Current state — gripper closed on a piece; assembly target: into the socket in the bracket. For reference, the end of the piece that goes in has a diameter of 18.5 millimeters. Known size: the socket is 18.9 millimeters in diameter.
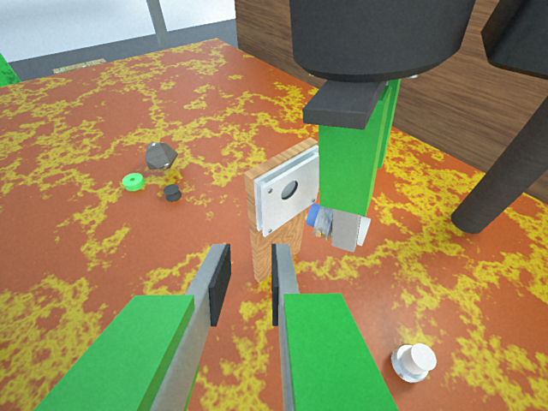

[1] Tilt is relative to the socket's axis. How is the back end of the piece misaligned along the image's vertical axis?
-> Tilted up
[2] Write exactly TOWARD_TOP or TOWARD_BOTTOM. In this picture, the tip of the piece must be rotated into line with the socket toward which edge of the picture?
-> TOWARD_TOP
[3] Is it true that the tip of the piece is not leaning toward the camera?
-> No
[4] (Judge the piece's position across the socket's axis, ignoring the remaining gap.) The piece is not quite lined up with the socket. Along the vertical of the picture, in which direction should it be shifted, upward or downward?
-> Upward
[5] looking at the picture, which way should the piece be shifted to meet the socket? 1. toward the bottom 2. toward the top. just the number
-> 2
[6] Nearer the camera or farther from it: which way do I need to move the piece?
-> Nearer the camera.
